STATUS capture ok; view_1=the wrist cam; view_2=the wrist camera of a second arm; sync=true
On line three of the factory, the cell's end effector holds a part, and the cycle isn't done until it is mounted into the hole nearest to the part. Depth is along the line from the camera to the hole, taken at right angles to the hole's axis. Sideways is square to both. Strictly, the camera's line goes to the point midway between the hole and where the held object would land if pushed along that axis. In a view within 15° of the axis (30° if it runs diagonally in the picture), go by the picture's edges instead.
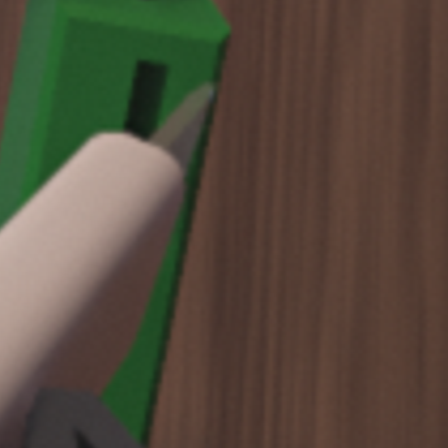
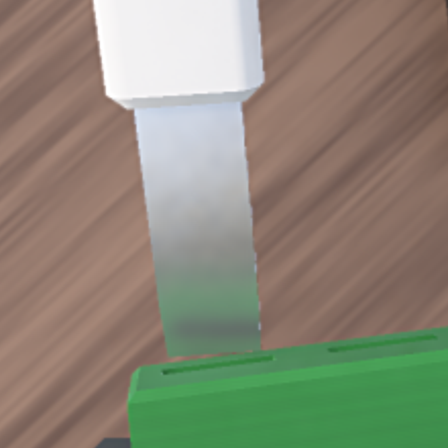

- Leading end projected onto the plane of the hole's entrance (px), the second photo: (215, 357)
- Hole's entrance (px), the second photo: (218, 364)
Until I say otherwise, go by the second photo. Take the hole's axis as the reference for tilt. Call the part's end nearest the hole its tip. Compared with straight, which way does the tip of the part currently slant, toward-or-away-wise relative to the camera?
Away from the camera
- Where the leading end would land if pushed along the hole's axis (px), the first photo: (190, 140)
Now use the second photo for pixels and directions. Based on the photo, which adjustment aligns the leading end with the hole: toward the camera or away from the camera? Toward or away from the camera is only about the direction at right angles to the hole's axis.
Toward
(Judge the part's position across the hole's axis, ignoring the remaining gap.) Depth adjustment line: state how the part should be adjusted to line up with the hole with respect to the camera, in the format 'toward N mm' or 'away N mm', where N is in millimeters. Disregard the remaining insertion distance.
toward 5 mm
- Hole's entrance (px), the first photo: (139, 133)
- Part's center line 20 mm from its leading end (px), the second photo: (200, 218)
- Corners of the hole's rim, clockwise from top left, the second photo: (162, 369), (273, 355), (275, 359), (161, 375)
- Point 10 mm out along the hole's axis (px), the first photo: (153, 166)
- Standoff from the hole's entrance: 1 mm
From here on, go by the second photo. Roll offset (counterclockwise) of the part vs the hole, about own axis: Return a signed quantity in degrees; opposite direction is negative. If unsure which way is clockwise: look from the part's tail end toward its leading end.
-8
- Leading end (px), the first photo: (191, 142)
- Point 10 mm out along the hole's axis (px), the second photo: (210, 289)
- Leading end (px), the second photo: (214, 352)
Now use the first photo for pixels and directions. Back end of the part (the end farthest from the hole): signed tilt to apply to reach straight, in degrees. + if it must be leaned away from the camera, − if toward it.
12°
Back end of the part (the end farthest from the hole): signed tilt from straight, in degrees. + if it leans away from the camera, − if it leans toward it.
-12°
